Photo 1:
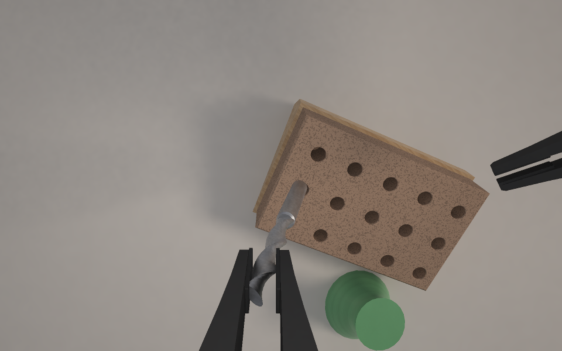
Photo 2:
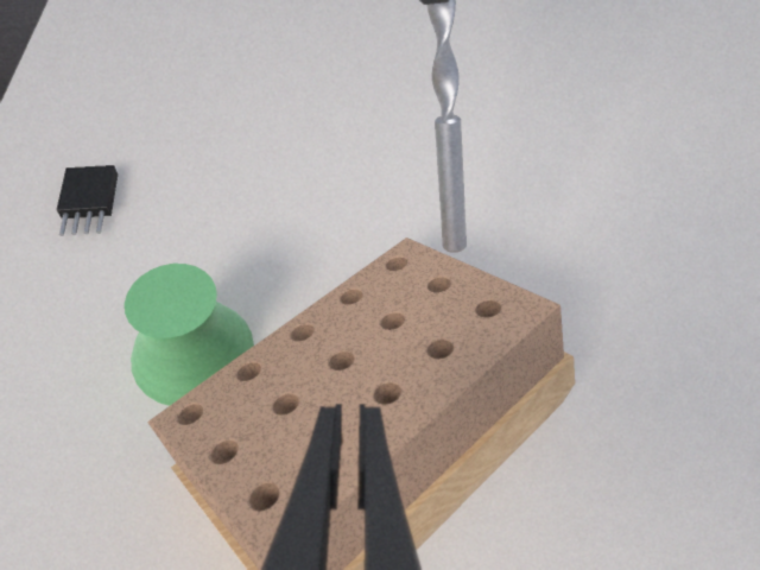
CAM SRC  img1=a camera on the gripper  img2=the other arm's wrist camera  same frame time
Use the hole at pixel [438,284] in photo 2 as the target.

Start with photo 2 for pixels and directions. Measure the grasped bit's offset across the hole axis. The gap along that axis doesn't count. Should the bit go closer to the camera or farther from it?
Farther
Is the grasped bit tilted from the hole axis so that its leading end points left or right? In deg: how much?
left, 7.0 deg
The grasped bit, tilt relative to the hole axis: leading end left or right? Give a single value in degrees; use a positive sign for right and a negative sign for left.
-7.0
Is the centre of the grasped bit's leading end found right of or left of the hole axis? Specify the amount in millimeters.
right, 8 mm
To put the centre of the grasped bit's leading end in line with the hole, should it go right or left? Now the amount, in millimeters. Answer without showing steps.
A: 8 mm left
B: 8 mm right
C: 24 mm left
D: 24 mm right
A
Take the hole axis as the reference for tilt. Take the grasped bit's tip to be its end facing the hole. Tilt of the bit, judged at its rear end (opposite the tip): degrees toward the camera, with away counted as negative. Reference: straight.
-9.4°
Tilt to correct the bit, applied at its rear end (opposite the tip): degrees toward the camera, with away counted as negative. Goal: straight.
9.4°
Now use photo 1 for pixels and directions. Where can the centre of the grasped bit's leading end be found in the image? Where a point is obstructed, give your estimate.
[299, 186]
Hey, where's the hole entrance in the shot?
[301, 189]
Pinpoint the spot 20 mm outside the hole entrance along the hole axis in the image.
[303, 204]
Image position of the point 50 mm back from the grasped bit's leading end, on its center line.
[282, 228]
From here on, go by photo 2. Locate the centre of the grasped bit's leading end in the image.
[454, 248]
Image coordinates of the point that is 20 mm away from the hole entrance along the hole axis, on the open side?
[428, 237]
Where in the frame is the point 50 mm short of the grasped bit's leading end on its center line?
[446, 93]
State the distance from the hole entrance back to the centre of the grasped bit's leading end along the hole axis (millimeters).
15 mm
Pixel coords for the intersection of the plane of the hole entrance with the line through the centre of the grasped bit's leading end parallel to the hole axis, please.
[461, 282]
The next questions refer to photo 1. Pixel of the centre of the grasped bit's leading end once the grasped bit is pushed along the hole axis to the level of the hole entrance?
[298, 177]
